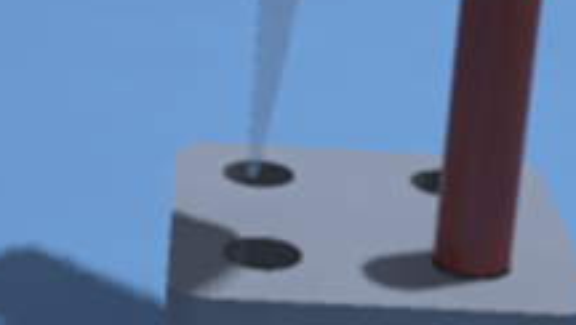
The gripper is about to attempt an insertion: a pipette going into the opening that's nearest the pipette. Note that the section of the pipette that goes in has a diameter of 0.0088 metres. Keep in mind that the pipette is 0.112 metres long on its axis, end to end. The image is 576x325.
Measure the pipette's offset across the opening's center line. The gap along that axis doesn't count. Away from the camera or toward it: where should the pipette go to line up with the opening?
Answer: Toward it
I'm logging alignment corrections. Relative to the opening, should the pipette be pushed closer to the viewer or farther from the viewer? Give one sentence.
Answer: It should be pushed closer to the viewer.
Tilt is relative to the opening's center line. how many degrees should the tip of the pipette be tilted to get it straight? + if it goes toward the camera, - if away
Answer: -8°
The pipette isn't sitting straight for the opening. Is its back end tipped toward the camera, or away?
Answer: Away
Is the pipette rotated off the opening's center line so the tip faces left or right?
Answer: Left
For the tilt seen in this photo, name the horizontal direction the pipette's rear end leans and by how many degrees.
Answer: Right, 4°
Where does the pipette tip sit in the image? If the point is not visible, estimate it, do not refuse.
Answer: (251, 176)
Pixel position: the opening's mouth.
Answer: (262, 253)
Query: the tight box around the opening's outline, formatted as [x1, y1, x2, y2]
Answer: [222, 236, 303, 271]
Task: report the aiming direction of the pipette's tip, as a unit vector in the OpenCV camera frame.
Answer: [-0.16, 0.98, 0.14]
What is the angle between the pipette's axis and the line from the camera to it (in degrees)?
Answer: 76
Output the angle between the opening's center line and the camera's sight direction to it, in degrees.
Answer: 65
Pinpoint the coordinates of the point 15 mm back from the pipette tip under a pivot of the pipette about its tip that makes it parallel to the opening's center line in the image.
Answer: (257, 93)
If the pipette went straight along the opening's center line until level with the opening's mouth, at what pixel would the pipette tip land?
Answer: (246, 247)
